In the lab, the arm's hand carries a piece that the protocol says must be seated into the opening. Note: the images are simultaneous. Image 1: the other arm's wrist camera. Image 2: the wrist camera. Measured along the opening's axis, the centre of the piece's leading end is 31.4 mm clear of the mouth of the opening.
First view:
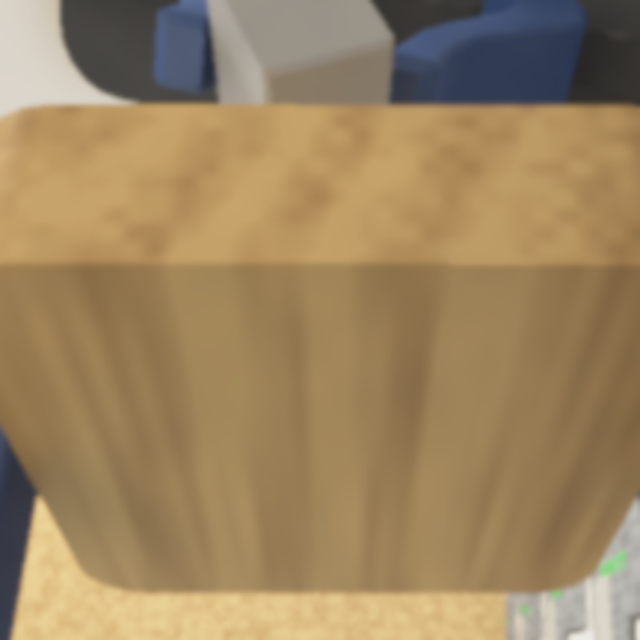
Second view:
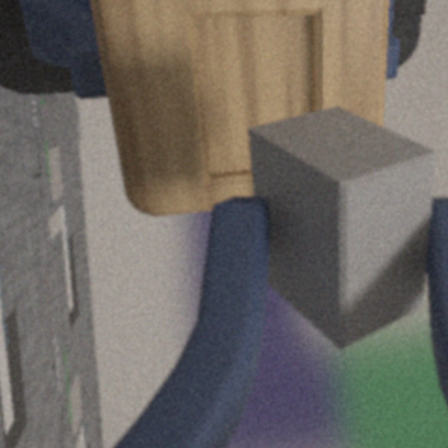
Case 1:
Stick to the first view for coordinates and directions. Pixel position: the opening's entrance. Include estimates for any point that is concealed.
(329, 345)
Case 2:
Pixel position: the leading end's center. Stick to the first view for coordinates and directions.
(330, 147)
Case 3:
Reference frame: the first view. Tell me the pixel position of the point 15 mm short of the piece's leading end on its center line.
(286, 68)
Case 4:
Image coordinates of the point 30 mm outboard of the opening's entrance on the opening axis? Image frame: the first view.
(331, 129)
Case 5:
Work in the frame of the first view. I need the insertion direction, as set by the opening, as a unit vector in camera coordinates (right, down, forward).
[0.00, 0.86, -0.52]
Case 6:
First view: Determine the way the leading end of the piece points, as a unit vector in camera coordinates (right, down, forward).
[0.37, 0.80, -0.48]
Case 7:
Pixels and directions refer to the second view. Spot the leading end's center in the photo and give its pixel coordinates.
(295, 191)
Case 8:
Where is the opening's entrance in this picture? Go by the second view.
(261, 101)
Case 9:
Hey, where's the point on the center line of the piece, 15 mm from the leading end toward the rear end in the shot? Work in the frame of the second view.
(356, 232)
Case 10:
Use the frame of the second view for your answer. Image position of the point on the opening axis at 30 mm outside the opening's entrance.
(292, 164)
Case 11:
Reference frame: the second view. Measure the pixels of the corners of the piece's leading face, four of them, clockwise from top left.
(250, 129), (331, 109), (332, 242), (260, 270)
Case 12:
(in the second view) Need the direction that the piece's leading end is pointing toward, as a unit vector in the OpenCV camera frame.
[-0.62, -0.39, 0.68]
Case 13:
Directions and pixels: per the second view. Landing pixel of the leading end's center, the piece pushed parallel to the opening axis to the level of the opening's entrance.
(263, 121)
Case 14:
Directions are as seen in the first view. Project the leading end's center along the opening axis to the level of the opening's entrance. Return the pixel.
(328, 368)
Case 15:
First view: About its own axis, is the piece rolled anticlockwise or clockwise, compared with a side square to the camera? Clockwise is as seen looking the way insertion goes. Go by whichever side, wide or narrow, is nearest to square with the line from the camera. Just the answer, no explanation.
Anticlockwise
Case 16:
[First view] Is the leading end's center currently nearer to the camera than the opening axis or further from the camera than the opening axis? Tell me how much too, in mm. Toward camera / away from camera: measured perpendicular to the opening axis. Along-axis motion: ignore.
4 mm further
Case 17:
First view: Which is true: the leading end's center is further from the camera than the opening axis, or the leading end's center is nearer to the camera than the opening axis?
Further
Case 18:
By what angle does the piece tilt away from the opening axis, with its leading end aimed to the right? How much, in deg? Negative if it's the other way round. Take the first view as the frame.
22
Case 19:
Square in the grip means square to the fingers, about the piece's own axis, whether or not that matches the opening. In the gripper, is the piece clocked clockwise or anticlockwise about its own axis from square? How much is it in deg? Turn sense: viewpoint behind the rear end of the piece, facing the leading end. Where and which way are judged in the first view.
0 degrees
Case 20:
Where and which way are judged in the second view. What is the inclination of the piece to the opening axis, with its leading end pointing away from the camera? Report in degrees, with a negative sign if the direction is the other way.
-8
